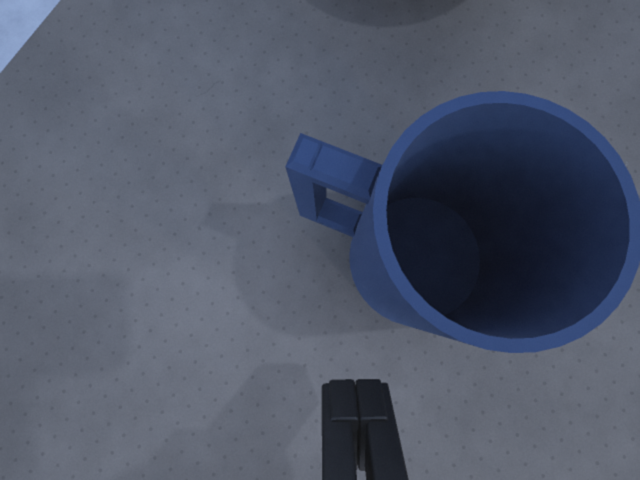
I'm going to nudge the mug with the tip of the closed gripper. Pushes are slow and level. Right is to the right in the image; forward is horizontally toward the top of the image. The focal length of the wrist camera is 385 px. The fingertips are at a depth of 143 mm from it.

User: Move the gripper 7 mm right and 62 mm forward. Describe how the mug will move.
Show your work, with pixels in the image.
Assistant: The push goes from (354, 404) to (370, 240).
In the image, it goes mostly up.
The center of mass is at (427, 239).
The push's line passes left of the center of mass.
Pushing up, left of the center of mass, turns it clockwise.
Answer: It slides, and turns clockwise by about 30° (seen from above).

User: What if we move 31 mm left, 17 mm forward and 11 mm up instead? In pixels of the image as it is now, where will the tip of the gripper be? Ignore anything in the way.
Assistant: (266, 360)

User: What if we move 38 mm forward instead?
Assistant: (352, 300)
